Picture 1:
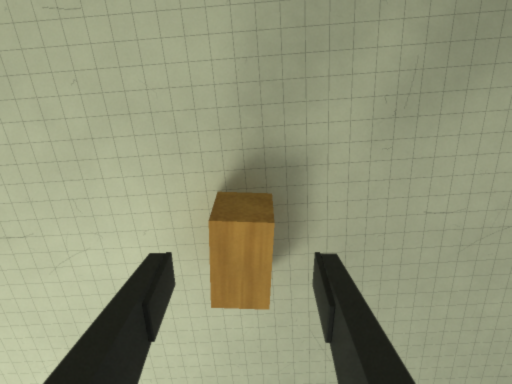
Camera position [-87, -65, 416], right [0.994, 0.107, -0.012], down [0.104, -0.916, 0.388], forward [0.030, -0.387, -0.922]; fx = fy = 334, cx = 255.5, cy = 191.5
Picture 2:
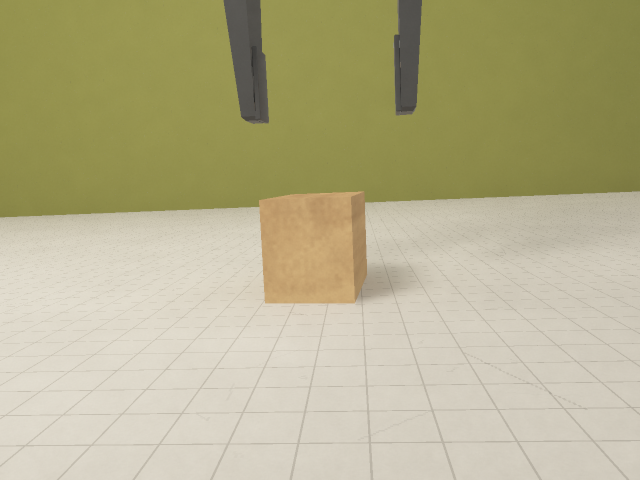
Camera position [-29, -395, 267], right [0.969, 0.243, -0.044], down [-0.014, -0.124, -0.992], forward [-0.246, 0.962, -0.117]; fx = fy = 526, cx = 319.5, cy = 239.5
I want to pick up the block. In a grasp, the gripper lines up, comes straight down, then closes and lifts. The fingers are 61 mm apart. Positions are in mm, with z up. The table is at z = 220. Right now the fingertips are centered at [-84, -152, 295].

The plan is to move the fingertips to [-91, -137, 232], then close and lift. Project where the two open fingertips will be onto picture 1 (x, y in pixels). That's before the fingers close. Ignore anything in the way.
[187, 183] and [290, 182]

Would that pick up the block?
No

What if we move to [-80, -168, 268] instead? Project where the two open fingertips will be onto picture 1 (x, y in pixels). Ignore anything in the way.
[193, 262] and [308, 263]

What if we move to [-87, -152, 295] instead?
[168, 267] and [308, 268]

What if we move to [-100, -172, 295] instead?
[138, 299] and [271, 300]

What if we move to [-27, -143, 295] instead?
[306, 263] and [448, 264]
